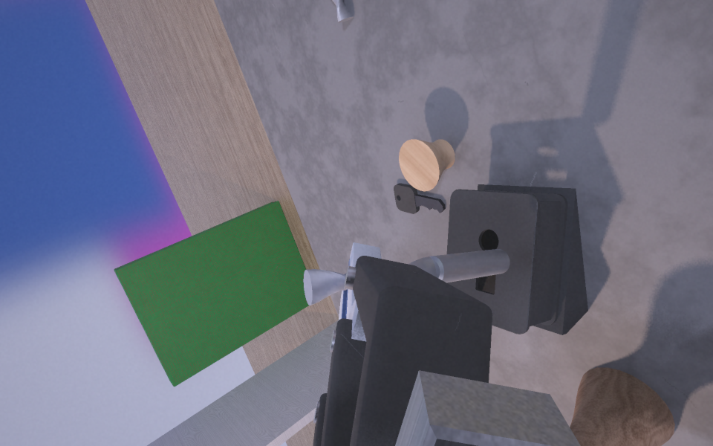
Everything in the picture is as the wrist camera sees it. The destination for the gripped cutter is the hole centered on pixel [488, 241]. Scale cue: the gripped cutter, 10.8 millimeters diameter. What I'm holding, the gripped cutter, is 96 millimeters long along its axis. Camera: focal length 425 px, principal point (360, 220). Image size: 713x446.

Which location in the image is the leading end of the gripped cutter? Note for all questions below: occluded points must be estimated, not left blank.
(500, 261)
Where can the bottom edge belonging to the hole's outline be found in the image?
(490, 252)
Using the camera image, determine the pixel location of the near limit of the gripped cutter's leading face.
(509, 260)
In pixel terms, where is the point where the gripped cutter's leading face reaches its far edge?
(492, 261)
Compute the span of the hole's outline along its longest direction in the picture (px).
24 px
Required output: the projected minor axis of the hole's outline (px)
20 px
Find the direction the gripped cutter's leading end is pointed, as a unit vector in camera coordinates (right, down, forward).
[0.80, -0.03, 0.60]
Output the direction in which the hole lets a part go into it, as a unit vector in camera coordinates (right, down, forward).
[0.80, -0.03, 0.60]
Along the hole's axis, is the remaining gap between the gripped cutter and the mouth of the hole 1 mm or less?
no
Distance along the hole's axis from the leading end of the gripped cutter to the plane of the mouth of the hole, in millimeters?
10.9 mm
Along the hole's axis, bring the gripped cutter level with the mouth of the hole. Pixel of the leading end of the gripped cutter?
(514, 259)
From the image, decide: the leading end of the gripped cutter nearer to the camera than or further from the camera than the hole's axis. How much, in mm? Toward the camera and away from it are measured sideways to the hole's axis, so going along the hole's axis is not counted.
nearer, 12.8 mm
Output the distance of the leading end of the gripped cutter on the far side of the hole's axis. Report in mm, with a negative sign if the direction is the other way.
-12.8
